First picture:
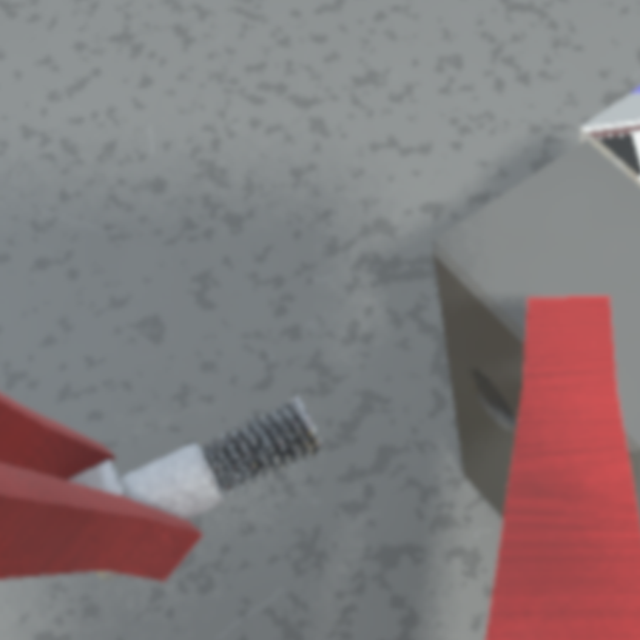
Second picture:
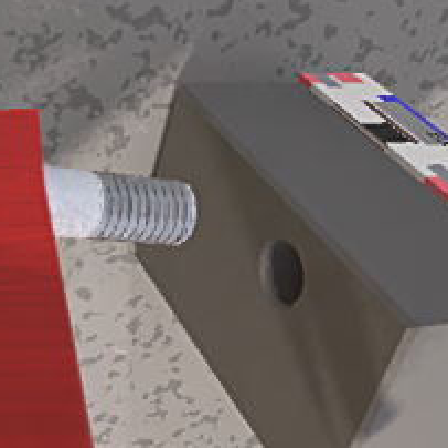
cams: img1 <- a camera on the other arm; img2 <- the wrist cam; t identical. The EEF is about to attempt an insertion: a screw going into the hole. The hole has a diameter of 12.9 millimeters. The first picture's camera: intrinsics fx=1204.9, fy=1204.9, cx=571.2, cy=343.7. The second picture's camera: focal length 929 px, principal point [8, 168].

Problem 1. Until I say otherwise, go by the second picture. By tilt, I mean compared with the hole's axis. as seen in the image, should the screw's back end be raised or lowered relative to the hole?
it should be lowered.
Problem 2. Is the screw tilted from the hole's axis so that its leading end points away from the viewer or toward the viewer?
Away
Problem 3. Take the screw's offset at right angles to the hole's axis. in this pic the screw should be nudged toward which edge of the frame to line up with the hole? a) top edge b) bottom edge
b
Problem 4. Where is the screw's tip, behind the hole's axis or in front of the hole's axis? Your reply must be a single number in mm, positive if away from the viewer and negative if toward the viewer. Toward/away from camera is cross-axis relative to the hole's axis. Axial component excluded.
-11
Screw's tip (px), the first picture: [309, 423]
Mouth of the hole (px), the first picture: [490, 399]
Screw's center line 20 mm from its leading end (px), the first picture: [206, 474]
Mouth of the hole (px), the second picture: [280, 272]
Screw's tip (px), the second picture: [177, 213]
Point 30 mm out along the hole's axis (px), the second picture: [147, 283]
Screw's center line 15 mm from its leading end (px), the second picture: [107, 206]
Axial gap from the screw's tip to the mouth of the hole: 29 mm
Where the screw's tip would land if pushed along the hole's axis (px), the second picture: [310, 206]
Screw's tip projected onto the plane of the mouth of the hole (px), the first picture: [434, 337]
